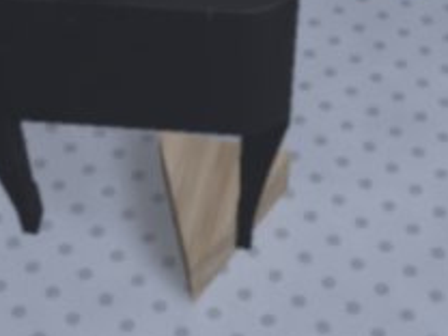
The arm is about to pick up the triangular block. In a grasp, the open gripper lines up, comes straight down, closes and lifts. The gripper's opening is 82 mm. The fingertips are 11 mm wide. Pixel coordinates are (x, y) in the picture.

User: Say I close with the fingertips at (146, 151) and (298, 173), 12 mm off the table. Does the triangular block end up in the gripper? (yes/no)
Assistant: yes
